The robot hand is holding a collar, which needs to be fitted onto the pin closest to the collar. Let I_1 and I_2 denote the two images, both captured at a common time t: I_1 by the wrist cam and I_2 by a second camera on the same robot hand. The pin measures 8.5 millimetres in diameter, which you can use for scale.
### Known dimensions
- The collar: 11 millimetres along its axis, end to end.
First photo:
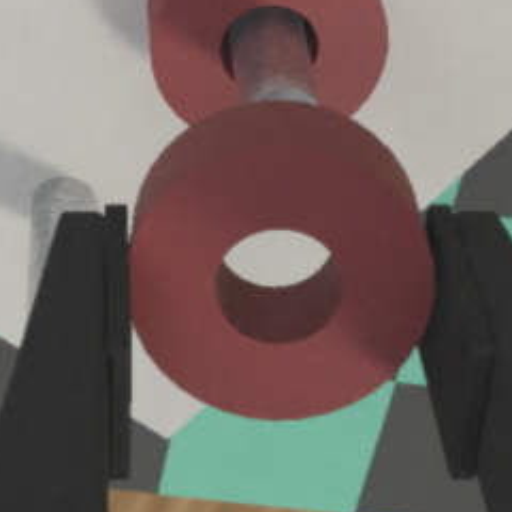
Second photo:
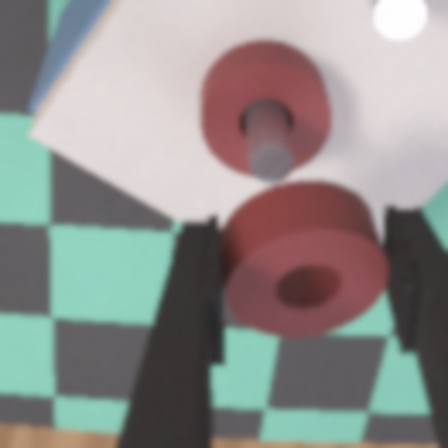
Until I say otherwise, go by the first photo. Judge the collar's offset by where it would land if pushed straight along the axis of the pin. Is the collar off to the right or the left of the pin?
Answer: It's off to the left.

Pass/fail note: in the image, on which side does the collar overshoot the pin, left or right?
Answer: Left

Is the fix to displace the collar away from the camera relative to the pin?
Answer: Yes

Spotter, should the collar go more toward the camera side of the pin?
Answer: No

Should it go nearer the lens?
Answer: No

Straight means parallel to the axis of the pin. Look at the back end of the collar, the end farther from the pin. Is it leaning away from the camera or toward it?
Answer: Toward it

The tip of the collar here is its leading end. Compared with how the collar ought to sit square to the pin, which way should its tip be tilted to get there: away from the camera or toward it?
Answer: Toward it

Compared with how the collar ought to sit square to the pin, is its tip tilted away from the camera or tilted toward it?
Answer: Away from the camera

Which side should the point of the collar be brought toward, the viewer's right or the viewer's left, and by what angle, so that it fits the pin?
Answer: The viewer's left, 2°

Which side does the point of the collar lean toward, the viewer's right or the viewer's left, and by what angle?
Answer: The viewer's right, 2°
